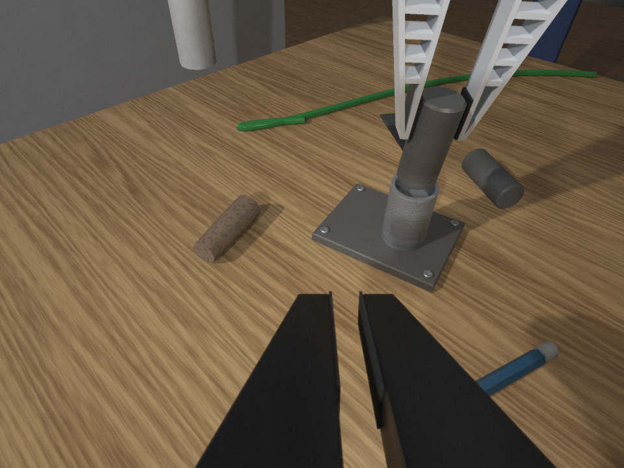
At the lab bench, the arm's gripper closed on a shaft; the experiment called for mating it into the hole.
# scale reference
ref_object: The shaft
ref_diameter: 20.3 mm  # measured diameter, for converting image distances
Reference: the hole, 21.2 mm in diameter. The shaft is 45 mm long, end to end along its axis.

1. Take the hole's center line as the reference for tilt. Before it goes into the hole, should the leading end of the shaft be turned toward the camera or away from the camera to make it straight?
toward

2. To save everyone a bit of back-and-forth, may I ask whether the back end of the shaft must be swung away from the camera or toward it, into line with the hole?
Away

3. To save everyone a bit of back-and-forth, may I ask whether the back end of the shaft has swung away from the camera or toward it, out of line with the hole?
Toward

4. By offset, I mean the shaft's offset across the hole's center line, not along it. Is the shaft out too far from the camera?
No

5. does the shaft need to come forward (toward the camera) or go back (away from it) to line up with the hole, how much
back, 4 mm

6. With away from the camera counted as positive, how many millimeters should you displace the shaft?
4 mm

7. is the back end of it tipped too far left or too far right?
right

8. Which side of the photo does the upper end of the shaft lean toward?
The right.

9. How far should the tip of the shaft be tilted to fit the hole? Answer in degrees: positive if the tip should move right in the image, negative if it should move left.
+4°
